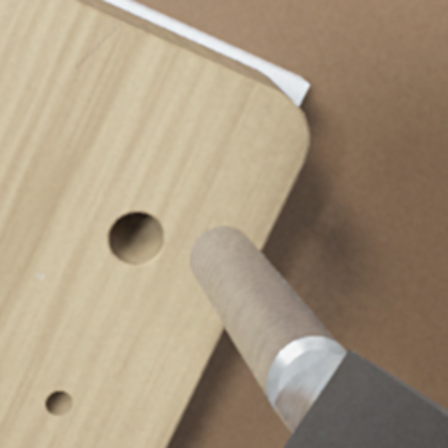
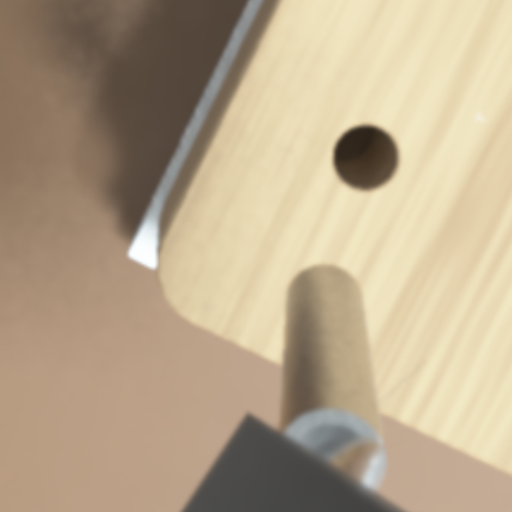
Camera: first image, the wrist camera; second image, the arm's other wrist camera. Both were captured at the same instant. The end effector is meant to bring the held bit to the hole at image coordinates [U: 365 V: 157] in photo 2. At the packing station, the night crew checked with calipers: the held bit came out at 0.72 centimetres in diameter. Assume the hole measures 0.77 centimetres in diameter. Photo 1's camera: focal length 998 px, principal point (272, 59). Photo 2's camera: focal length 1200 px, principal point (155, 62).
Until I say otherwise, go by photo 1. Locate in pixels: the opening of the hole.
(136, 239)

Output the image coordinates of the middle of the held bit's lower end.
(220, 255)

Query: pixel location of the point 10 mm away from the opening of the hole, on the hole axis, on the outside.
(140, 265)

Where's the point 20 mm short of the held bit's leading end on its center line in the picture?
(269, 323)

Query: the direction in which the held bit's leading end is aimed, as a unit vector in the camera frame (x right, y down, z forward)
[-0.28, -0.12, 0.95]

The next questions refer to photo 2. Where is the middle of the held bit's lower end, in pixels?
(324, 298)

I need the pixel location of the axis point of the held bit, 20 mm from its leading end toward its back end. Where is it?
(328, 387)

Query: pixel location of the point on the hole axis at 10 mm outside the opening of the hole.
(379, 174)

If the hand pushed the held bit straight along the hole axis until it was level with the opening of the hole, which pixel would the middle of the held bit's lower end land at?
(296, 223)

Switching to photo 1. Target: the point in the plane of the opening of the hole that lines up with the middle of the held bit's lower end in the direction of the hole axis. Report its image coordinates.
(193, 181)

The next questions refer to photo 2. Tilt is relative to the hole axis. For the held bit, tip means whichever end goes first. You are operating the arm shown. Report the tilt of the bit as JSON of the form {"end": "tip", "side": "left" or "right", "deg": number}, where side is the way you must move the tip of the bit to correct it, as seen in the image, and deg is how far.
{"end": "tip", "side": "left", "deg": 6}

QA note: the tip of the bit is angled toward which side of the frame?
Right

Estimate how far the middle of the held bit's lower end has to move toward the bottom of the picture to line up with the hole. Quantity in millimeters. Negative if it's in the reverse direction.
-7.9

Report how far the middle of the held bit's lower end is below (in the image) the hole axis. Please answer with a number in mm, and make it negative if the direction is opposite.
7.9

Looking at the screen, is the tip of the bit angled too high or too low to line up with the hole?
Too high

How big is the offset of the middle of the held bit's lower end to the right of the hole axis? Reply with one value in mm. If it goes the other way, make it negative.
-8.0

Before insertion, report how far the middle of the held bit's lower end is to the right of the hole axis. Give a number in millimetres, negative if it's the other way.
-8.0
